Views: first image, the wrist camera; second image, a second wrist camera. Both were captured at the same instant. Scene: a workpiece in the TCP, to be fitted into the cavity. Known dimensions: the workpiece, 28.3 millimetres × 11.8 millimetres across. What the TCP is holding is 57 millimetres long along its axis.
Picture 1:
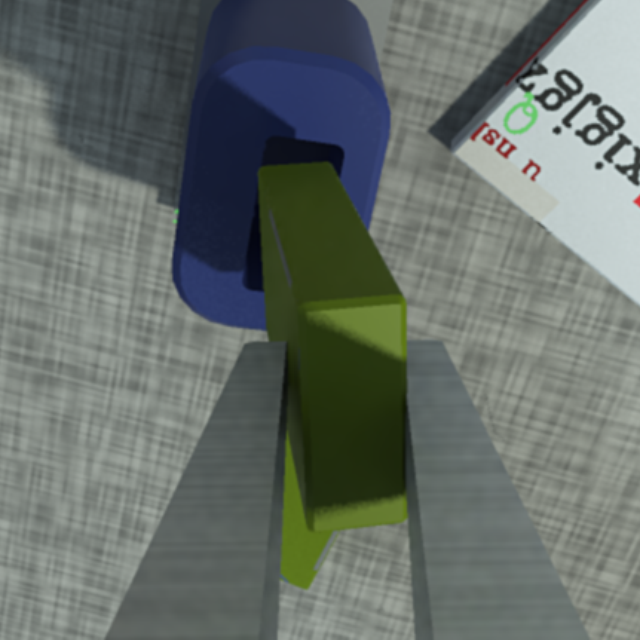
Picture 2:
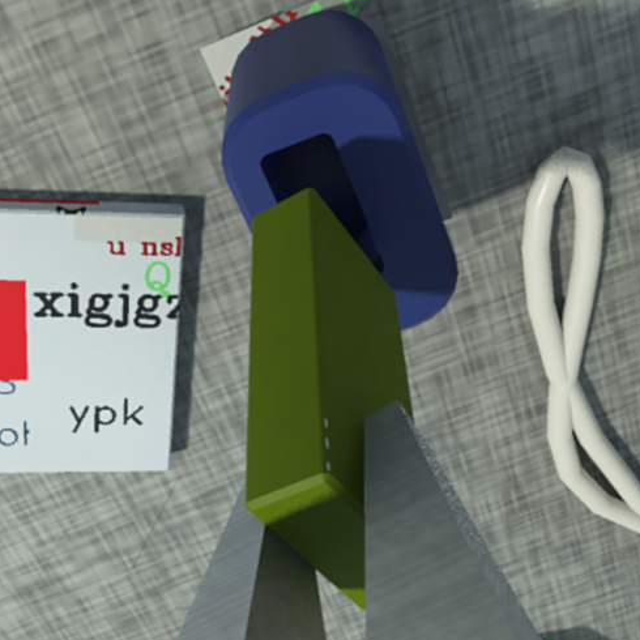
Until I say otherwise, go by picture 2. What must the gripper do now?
Swing the workpiece's tail end 11.0° to the near side, pivoting on its tip. Twist it 11.0° clockwise, as seen from its tail end. Move the workpiece 1 mm to the near side. Then slide it straight in.

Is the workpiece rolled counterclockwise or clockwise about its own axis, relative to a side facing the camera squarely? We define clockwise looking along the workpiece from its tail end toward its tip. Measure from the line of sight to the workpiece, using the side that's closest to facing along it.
Counterclockwise
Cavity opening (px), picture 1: (292, 219)
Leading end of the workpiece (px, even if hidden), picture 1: (298, 247)
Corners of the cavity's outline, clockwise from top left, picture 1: (266, 134), (346, 146), (316, 298), (240, 289)
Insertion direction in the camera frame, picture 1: [-0.06, -0.44, 0.89]
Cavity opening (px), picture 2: (324, 217)
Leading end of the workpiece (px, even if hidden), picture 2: (326, 256)
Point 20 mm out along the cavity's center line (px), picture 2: (329, 272)
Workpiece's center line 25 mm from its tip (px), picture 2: (333, 364)
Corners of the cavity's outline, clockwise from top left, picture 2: (256, 158), (329, 129), (387, 272), (318, 296)
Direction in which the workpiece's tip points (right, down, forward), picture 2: [0.02, -0.66, 0.75]
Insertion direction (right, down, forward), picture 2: [0.03, -0.51, 0.86]
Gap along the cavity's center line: 12 mm
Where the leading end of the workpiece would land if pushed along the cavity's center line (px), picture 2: (323, 224)
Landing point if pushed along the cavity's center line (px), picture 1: (297, 213)

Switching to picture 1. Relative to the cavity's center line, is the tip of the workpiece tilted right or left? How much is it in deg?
5.8° left

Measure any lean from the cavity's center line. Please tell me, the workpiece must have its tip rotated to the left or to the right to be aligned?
To the right.
